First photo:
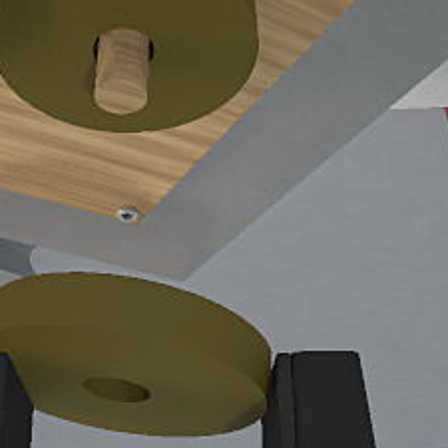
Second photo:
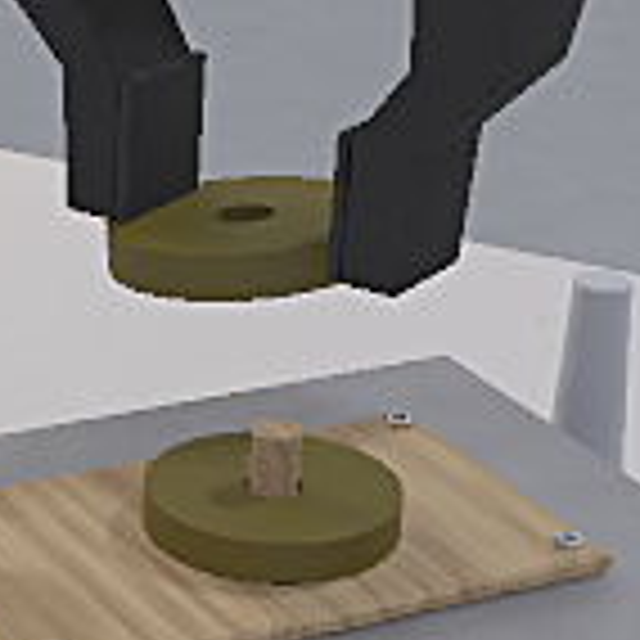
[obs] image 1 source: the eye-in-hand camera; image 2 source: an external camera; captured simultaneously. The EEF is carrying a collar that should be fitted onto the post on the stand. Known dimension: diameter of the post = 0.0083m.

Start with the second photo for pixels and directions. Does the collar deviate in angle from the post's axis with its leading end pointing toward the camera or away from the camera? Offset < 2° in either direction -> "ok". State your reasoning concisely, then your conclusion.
If it were straight, the collar would be seen about 69° from end-on
It's seen about 73° from end-on
Its tail end leans 73 - 69 = 4° away from the camera, so its leading end points toward the camera
Final answer: Toward
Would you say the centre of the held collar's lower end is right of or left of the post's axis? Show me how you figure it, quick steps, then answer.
Leading end at (246, 259), post at (277, 429)
Gap along the axis ≈ 35.4 mm
Pushed straight on, it lands at (234, 460)
Its miss has a component of 40.5 px left
Scale that way ≈ 6.0 px/mm
Offset = 40.5 / 6.0 = 6.8 mm
Final answer: Left
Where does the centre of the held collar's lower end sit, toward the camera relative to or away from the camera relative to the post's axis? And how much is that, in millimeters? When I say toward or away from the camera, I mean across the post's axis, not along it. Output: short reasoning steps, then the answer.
The second photo: leading end at (246, 259), post at (277, 429)
The first photo: leading end at (125, 342), post at (120, 97)
Let g be the gap along the axis, d the offset away from the second photo's camera, and s the offset to the right in the second photo
s ≈ -6.7 mm
In the second photo it looks 26.7 mm out along the axis: 0.91 g + 0.41 d = 26.7
In the first photo it looks 36.5 mm out along the axis: 0.75 g - 0.54 d - 0.38 s = 36.5
Solving: g = 35.5 mm, d = -13.6 mm
Final answer: 13.6 mm toward
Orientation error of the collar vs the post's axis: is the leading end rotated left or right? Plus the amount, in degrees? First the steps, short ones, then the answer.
Leading end at (246, 259)
10 mm back along its center line: (242, 199)
If it were straight, that would be at (250, 201)
The difference has a component of 7.8 px left
At about 6.29 px/mm, that's 7.8 / 6.29 = 1.2 mm
Its tail end leans asin(1.2 / 10) = 7° that way, so its leading end points right
Final answer: 7° right
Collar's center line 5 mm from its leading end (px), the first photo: (119, 373)
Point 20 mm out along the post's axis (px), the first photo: (115, 202)
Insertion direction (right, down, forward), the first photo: [0.00, -0.91, 0.41]
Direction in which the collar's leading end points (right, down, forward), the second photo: [0.07, 0.95, 0.31]
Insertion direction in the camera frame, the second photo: [-0.05, 0.92, 0.38]
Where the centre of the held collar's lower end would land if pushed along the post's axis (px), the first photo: (131, 154)
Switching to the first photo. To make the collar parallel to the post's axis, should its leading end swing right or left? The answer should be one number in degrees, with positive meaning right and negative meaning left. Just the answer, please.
-8
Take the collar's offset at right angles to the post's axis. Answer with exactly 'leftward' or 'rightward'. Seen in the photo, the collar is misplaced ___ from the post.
rightward
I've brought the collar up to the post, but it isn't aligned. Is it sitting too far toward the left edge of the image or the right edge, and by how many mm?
The right edge, 2.2 mm
